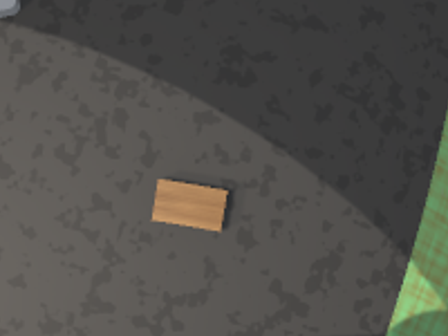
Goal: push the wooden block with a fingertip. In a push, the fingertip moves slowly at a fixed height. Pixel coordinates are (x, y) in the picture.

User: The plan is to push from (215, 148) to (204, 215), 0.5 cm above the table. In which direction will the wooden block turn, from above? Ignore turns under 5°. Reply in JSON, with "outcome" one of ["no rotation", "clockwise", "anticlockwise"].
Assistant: {"outcome": "clockwise"}
